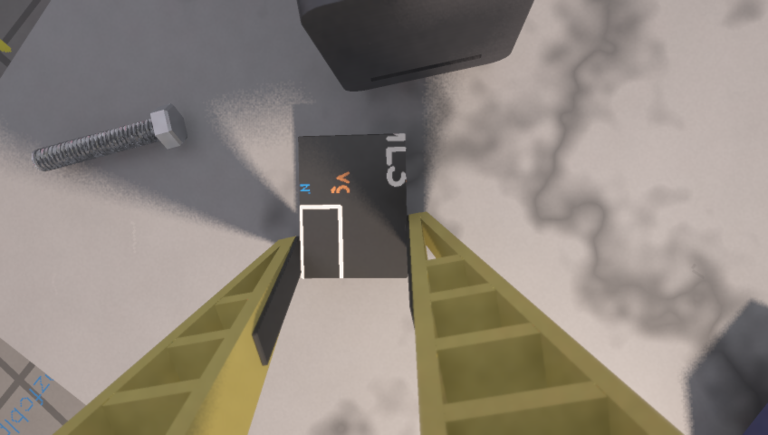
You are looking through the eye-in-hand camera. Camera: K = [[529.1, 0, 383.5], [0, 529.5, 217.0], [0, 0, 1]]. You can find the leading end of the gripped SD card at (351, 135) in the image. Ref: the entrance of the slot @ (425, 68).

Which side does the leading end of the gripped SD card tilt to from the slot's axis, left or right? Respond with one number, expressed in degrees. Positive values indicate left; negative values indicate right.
-10
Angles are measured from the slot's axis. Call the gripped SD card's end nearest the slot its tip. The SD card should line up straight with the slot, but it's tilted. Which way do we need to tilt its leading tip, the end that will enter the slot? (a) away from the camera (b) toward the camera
a
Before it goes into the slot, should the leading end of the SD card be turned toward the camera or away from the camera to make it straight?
away
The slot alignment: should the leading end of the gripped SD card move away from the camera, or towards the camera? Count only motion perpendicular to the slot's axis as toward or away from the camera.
Towards
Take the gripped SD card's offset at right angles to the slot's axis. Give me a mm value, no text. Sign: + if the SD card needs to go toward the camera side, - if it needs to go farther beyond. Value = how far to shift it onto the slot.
2
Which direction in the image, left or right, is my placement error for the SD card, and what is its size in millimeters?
Left, 19 mm
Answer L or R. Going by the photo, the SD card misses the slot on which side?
L
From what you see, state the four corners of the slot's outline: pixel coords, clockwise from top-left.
(370, 78), (481, 54), (480, 58), (371, 81)
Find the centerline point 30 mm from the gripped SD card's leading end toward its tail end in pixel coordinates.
(354, 268)
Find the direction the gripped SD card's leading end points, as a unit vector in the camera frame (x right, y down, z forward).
[-0.02, -1.00, -0.04]
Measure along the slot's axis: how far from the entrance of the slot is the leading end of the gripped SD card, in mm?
11 mm
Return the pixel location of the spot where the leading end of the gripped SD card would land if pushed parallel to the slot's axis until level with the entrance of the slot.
(342, 87)
